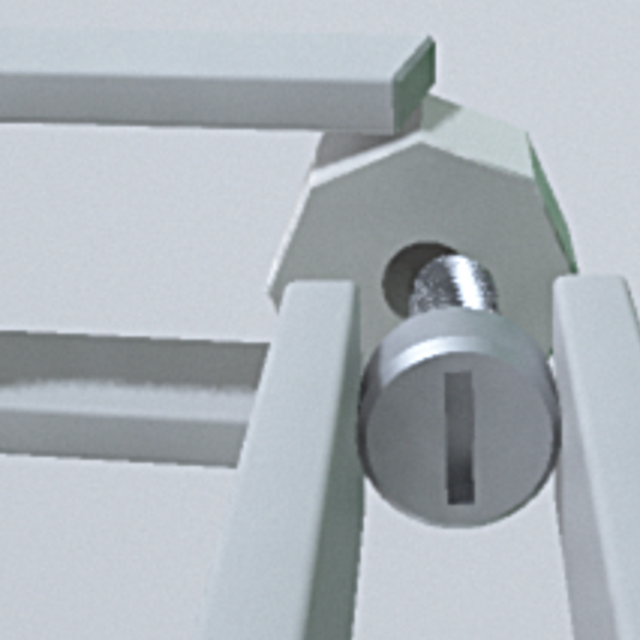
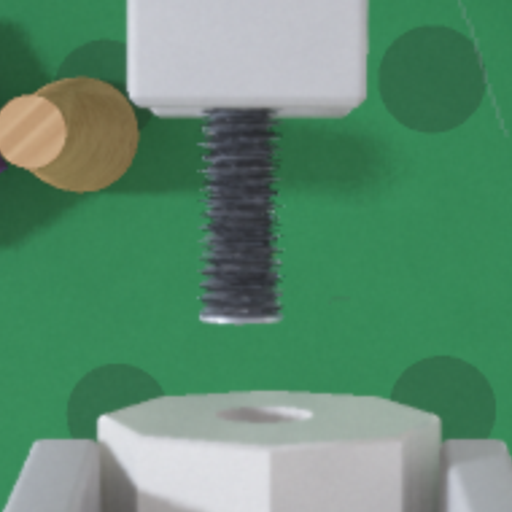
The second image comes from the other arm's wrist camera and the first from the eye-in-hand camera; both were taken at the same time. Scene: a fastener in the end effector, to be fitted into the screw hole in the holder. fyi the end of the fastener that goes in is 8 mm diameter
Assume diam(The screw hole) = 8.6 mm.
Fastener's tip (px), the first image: (453, 295)
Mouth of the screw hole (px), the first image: (427, 284)
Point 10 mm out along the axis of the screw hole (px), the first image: (426, 324)
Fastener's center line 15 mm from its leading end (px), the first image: (456, 362)
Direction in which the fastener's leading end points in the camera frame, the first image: [-0.03, -0.18, 0.98]
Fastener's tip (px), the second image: (241, 320)
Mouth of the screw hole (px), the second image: (263, 414)
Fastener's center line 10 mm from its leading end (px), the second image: (241, 209)
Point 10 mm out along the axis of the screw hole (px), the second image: (263, 302)
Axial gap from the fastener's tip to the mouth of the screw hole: 8 mm
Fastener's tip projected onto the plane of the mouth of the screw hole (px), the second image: (241, 409)
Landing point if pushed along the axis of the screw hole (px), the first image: (453, 264)
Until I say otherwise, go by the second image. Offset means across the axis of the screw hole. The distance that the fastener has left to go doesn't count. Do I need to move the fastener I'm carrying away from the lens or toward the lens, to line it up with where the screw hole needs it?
I need to move it toward the lens.
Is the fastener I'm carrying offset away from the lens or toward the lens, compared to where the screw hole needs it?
It's offset away from the lens.
